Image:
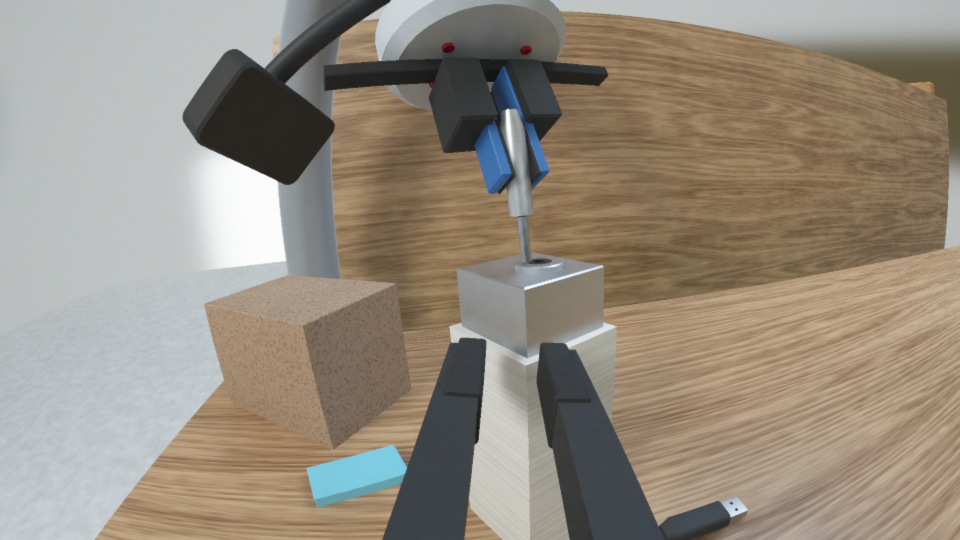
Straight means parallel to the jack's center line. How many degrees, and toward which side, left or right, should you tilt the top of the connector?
3 degrees, right
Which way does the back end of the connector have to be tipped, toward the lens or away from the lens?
Toward the lens
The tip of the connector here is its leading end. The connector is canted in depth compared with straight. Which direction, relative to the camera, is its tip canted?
Toward the camera
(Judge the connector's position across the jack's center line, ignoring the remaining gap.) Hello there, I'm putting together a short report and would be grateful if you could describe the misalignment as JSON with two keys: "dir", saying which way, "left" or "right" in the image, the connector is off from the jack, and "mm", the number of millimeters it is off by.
{"dir": "left", "mm": 5}
